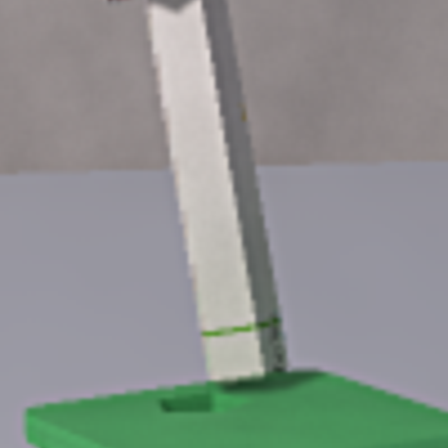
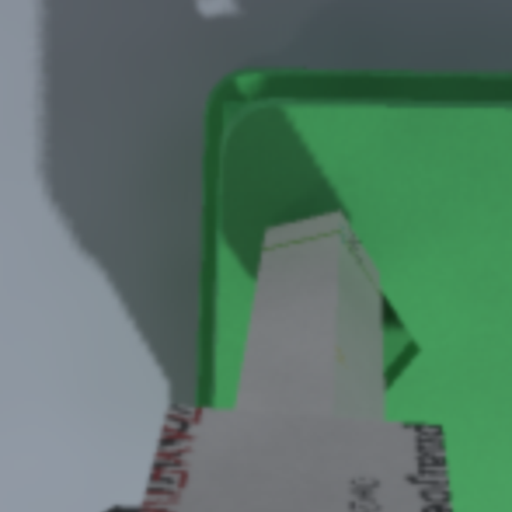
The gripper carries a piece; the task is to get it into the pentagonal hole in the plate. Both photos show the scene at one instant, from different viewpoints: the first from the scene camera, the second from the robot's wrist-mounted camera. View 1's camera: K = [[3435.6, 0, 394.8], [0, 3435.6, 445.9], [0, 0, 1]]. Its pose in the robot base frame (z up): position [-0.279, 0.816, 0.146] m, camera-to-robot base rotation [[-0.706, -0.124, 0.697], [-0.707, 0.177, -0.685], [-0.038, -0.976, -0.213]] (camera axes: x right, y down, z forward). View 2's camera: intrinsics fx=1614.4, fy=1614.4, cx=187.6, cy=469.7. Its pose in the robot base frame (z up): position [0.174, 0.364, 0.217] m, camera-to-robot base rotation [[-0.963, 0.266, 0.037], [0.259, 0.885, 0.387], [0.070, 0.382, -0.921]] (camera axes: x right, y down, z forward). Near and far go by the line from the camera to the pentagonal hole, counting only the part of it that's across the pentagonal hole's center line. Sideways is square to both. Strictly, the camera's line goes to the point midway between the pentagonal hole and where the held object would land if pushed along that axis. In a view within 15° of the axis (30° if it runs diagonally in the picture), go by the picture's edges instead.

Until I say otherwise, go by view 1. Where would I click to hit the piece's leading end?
(246,377)

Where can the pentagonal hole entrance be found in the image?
(202,402)

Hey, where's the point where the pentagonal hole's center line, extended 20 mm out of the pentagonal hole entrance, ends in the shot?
(196,288)

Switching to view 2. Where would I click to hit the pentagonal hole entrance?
(349,349)

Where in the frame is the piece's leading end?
(315,266)

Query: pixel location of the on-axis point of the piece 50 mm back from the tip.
(302,438)

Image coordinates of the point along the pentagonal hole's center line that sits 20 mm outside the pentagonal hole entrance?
(378,405)

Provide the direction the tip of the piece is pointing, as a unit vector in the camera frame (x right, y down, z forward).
[0.09, -0.43, 0.90]

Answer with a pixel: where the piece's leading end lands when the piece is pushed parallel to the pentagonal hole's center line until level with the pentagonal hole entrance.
(313,262)

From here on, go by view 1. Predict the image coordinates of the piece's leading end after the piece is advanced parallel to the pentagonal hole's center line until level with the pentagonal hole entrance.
(247,390)

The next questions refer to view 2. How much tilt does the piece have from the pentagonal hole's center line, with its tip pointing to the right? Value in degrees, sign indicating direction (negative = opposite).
9.7

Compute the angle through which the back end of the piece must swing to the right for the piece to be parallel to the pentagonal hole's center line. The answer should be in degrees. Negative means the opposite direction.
9.7

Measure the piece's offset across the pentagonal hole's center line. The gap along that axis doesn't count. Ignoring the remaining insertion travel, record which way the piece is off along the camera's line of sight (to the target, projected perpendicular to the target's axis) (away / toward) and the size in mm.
Toward, 12 mm

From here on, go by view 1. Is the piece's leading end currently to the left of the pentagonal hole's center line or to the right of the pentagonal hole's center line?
right
